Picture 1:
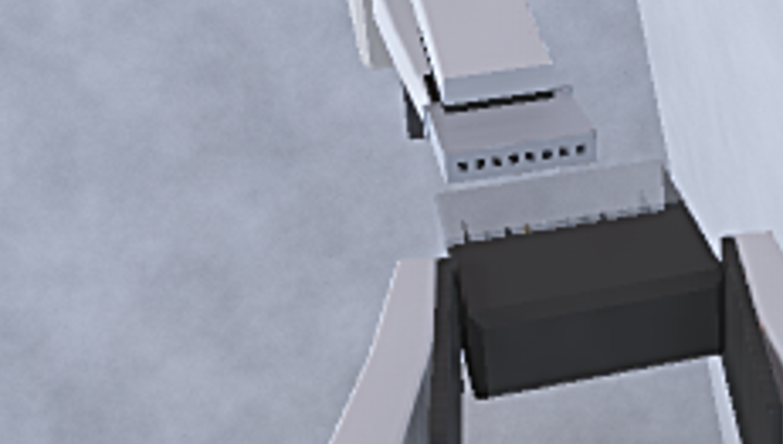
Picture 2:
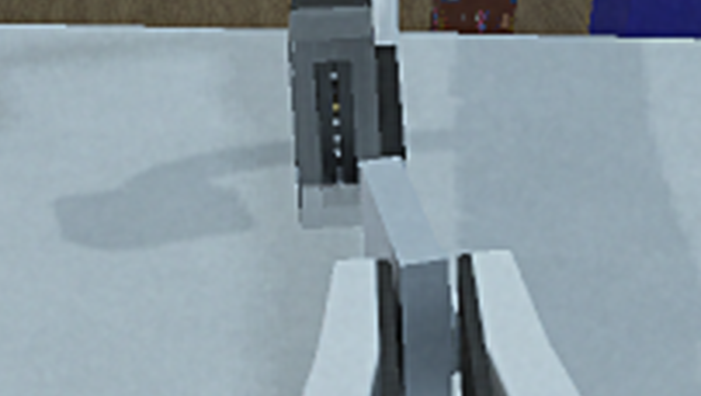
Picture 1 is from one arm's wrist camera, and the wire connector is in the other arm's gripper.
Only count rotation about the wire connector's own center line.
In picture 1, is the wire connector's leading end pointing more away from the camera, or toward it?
Toward

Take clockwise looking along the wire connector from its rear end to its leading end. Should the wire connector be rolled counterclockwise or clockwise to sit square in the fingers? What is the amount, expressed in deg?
0 degrees
